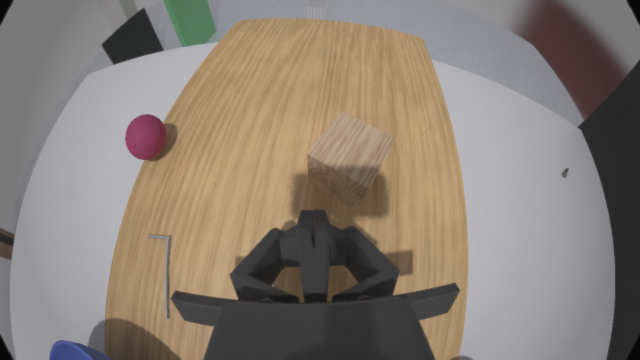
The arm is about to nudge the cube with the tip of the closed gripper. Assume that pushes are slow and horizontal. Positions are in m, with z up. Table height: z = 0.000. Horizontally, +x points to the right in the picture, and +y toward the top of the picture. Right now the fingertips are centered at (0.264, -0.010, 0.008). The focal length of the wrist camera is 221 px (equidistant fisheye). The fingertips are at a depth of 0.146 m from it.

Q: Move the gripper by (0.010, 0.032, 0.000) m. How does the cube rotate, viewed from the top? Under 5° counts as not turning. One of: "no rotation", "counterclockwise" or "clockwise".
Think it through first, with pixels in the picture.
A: The push goes from (313, 223) to (327, 179).
In the picture, it goes mostly up.
The center of mass is at (349, 161). Projected to the push's height, it's at (347, 170).
The push's line passes left of the center of mass.
Pushing up, left of the center of mass, turns it clockwise.
Answer: clockwise

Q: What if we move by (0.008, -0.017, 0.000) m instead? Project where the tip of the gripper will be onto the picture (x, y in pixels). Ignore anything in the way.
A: (325, 247)

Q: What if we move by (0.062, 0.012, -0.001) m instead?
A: (399, 205)
